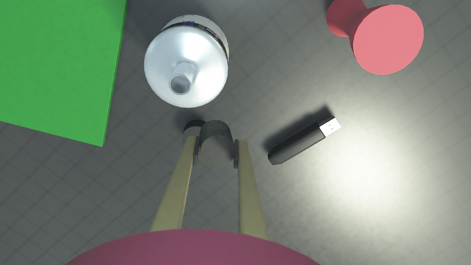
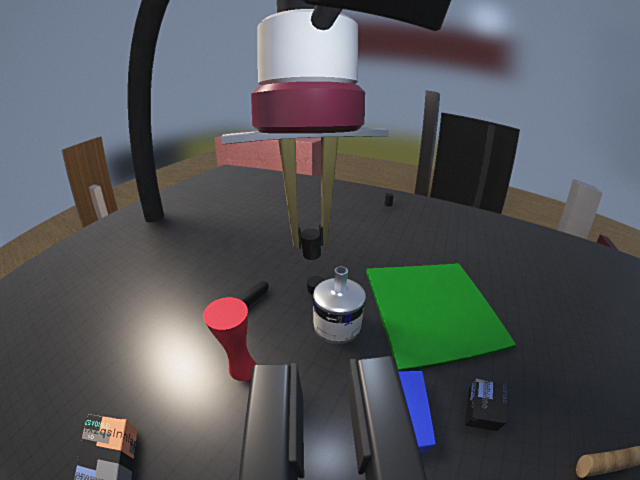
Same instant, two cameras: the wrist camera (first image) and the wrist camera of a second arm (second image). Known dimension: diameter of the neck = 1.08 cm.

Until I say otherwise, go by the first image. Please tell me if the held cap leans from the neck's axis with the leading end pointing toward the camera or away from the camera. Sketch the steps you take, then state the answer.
Leading end at [215, 134]
20 mm back along its center line: [217, 150]
If it were straight, that would be at [213, 154]
The difference has a component of 4.9 px toward the camera
At about 1.96 px/mm, that's 4.9 / 1.96 = 2.5 mm
Its tail end leans asin(2.5 / 20) = 7° that way, so its leading end points away from the camera
=> Away
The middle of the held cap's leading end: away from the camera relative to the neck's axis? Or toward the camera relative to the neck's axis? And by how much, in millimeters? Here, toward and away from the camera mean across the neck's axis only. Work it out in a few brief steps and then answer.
The first image: leading end at [215, 134], neck at [179, 84]
The second image: leading end at [312, 254], neck at [341, 270]
Let g be the gap along the axis, d the offset away from the first image's camera, and s the offset to the right in the first image
s ≈ 21.8 mm
In the first image it looks 16.2 mm out along the axis: 0.35 g + 0.92 d - 0.16 s = 16.2
In the second image it looks 11.9 mm out along the axis: 0.81 g + 0.58 d - 0.13 s = 11.9
Solving: g = 3.9 mm, d = 19.9 mm
=> Away, 19.9 mm
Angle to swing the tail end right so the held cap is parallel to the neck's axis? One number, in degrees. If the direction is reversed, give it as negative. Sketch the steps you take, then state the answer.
Leading end at [215, 134]
20 mm back along its center line: [217, 150]
If it were straight, that would be at [213, 154]
The difference has a component of 3.5 px right
At about 2.23 px/mm, that's 3.5 / 2.23 = 1.6 mm
Its tail end leans asin(1.6 / 20) = 5° that way, so its leading end points left
=> -5
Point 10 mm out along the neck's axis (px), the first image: [176, 92]
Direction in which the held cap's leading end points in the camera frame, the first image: [-0.11, -0.35, 0.93]
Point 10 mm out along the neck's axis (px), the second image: [341, 260]
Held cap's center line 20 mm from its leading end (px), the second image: [310, 235]
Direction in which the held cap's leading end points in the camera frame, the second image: [0.05, 0.79, 0.61]
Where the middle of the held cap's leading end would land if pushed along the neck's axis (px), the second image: [312, 258]
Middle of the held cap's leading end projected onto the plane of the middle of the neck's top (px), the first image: [215, 130]
